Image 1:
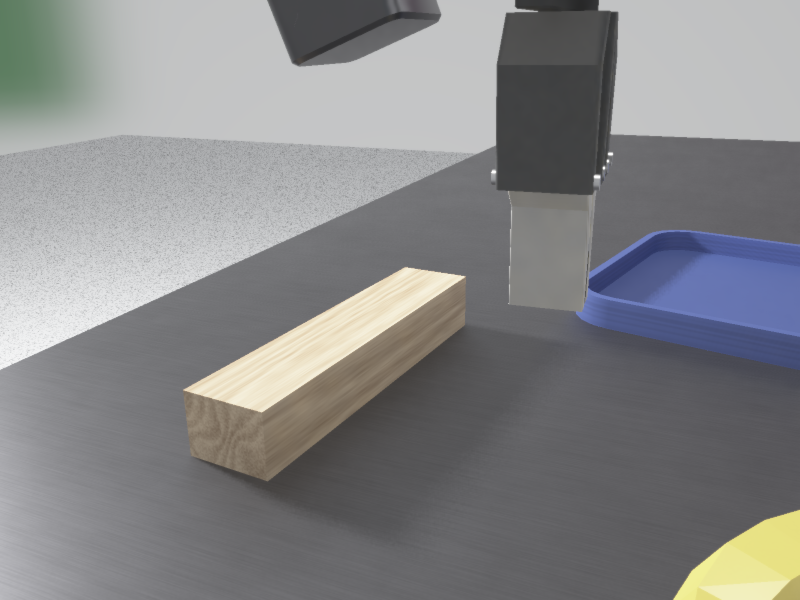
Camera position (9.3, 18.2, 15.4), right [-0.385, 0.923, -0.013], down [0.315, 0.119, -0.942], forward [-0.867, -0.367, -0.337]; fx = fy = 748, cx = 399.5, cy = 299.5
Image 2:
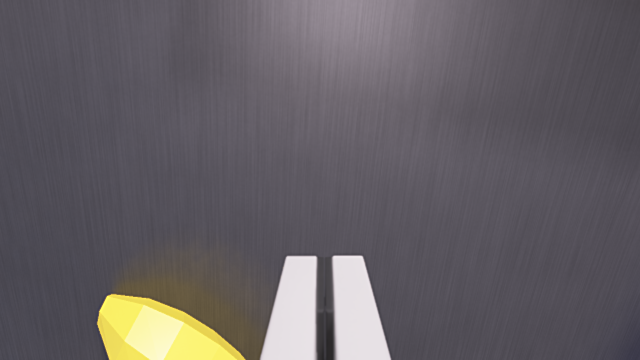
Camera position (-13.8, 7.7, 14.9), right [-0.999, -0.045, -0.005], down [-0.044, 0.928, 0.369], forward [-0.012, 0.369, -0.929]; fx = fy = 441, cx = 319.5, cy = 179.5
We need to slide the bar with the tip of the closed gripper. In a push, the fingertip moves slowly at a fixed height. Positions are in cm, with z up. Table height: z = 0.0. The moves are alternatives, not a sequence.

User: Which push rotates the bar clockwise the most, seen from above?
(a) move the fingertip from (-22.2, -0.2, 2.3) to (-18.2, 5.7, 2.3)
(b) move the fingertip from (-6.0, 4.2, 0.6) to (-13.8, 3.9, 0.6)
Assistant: (a)

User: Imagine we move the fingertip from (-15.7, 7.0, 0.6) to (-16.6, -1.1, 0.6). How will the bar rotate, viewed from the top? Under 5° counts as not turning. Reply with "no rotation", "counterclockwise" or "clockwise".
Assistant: clockwise

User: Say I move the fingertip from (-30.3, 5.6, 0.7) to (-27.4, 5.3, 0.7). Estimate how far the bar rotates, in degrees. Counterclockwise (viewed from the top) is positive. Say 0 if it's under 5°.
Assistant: 0

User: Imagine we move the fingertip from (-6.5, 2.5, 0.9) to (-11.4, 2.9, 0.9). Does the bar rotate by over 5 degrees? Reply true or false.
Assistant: false

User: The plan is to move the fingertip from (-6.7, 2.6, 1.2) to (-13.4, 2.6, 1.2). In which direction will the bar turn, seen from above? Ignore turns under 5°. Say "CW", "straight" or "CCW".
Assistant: straight
